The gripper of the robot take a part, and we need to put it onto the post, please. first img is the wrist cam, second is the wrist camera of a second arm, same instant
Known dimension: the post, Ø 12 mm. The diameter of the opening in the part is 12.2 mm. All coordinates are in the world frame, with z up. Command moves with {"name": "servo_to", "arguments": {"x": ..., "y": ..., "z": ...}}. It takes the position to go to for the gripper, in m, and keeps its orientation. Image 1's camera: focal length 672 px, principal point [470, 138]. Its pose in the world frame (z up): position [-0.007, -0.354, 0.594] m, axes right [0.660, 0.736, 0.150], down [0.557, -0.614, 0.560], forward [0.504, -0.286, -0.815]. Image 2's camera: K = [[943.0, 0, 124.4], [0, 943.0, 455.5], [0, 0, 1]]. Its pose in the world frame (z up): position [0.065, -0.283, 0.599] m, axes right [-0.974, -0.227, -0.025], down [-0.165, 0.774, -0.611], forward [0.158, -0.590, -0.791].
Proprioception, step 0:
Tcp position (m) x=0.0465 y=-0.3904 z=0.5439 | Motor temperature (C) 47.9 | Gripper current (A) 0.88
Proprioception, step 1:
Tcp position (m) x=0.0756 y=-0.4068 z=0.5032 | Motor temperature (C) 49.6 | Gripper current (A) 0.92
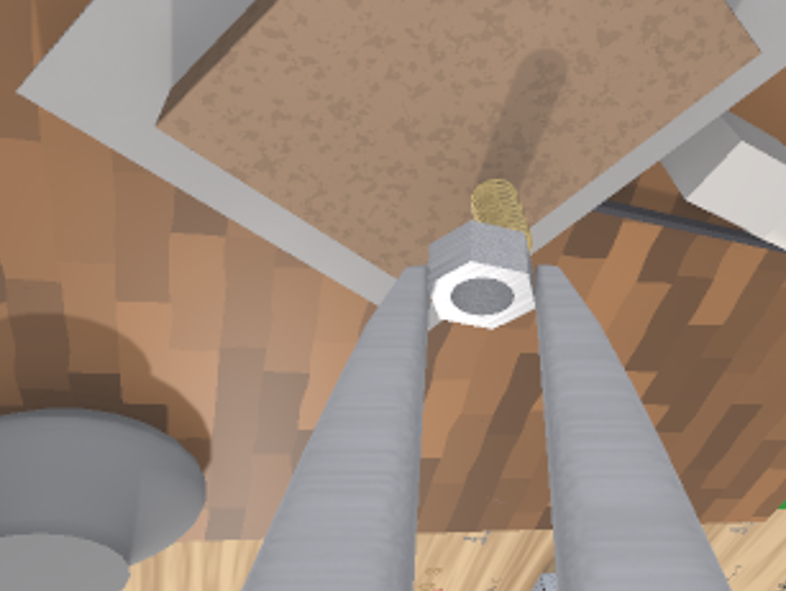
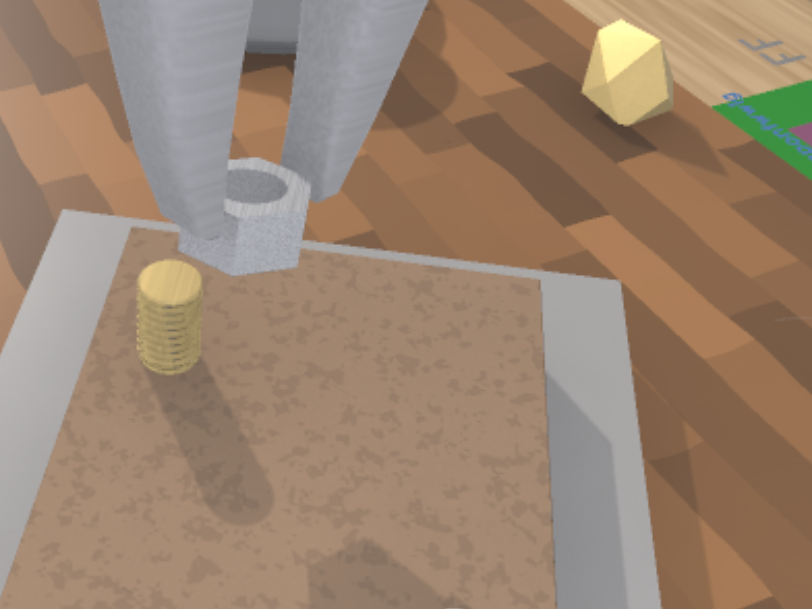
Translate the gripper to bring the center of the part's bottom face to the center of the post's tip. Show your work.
Now at x=0.0756 y=-0.4068 z=0.5032
Move by x=0.0119 y=-0.0002 z=-0.0103
x: 0.0756 + 0.0119 = 0.0875
y: -0.4068 - 0.0002 = -0.4070
z: 0.5032 - 0.0103 = 0.4929
Answer: {"name": "servo_to", "arguments": {"x": 0.0875, "y": -0.4070, "z": 0.4929}}
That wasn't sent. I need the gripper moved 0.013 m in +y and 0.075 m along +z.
{"name": "servo_to", "arguments": {"x": 0.0756, "y": -0.3938, "z": 0.5782}}
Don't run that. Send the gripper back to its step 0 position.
{"name": "servo_to", "arguments": {"x": 0.0465, "y": -0.3904, "z": 0.5439}}
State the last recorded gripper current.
0.92 A
